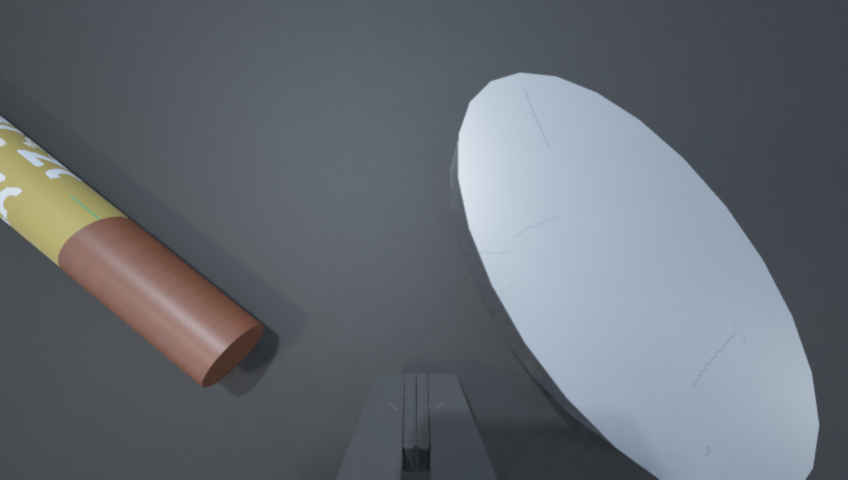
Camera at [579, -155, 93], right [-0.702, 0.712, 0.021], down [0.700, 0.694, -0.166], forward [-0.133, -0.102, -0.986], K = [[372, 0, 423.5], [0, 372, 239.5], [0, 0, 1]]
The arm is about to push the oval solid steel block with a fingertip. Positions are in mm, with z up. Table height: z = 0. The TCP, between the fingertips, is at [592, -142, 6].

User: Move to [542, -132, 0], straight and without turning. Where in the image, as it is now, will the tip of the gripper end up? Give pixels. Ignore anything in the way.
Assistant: [584, 261]

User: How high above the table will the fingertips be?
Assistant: 0 mm

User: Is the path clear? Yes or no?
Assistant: No

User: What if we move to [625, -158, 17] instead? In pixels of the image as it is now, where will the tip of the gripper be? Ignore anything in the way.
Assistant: [228, 467]

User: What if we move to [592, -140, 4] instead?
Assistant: [424, 391]
